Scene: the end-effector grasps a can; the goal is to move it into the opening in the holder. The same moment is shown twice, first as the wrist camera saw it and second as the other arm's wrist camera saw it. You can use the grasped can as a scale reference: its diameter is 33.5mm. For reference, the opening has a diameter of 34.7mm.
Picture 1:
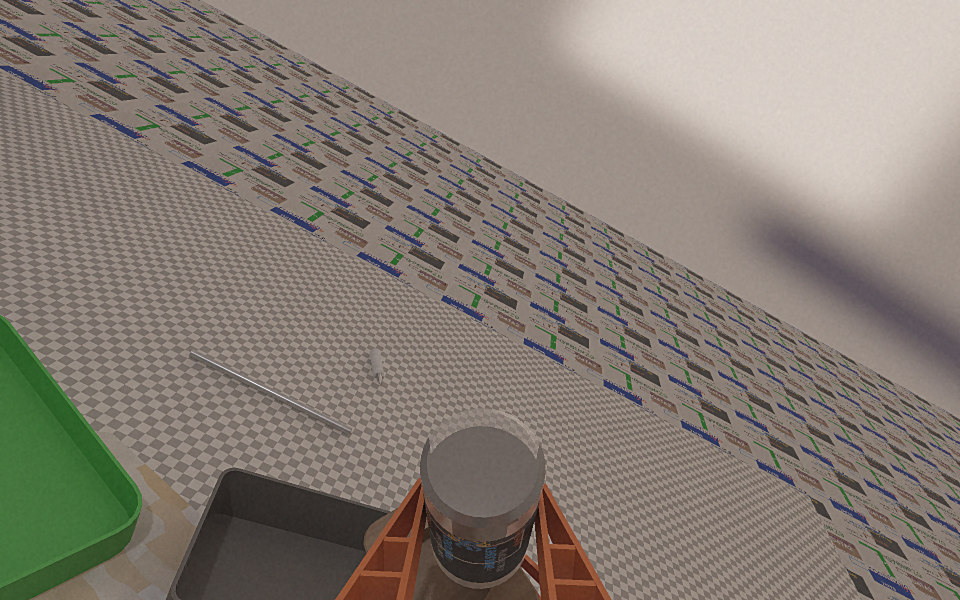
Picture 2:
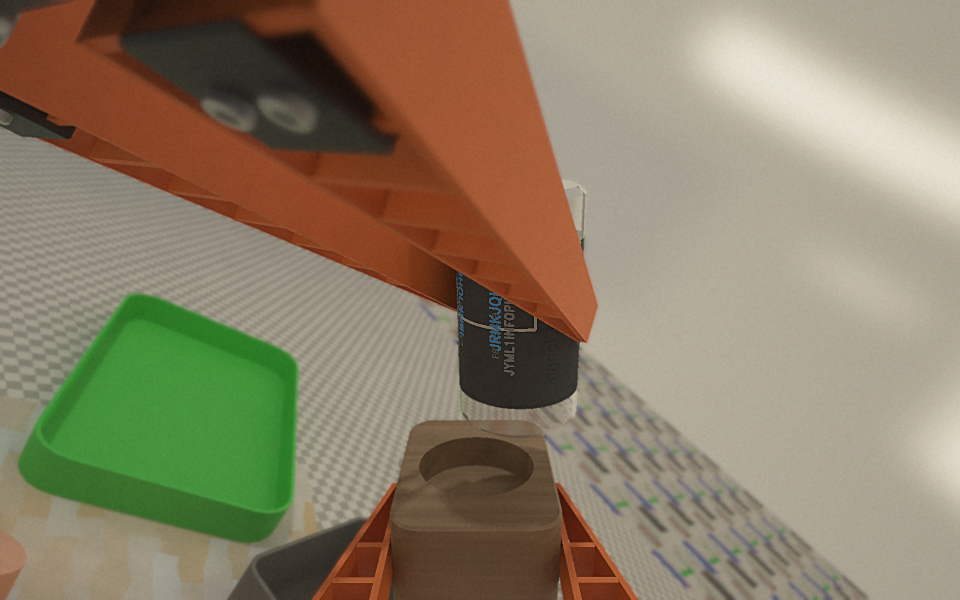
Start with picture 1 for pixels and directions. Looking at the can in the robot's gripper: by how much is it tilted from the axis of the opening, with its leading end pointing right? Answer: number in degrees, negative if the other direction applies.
-1
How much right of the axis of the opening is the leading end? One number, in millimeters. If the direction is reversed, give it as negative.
12.2
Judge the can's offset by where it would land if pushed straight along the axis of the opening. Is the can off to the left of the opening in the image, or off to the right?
It's off to the right.
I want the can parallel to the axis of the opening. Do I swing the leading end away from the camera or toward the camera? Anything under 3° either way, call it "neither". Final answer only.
toward
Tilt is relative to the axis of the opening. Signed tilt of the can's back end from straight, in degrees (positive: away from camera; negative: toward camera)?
-4°
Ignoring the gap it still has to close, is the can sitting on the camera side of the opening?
No
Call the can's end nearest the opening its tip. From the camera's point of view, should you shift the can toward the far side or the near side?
The near side
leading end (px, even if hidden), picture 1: [479, 538]
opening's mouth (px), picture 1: [447, 567]
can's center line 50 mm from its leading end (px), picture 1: [482, 482]
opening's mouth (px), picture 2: [476, 464]
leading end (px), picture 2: [517, 411]
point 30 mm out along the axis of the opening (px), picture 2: [477, 371]
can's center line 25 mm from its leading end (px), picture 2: [518, 330]
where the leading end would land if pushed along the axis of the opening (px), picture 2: [516, 470]
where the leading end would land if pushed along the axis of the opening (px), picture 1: [480, 558]
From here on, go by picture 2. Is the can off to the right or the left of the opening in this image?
The right
